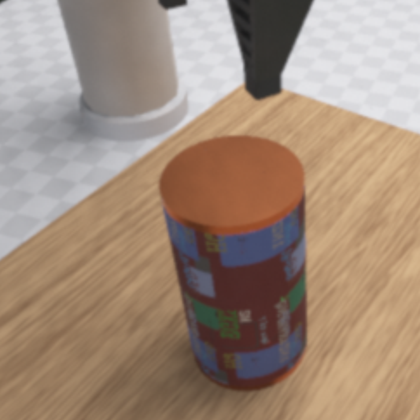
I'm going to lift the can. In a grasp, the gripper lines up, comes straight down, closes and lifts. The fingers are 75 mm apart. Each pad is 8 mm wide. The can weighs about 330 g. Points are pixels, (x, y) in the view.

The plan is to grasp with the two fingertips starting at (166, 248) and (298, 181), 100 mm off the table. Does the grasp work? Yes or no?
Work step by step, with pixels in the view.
Way in: clear.
The fingers overlap it by 22 mm from their tips.
Width at the pads: 65 mm
Once gripped, the pads press on it head-on.
Weight: about 330 g
Center of mass: (242, 268), 1 mm horizontally from the middle of where it's gripped
The pads can hold that.
Answer: Yes
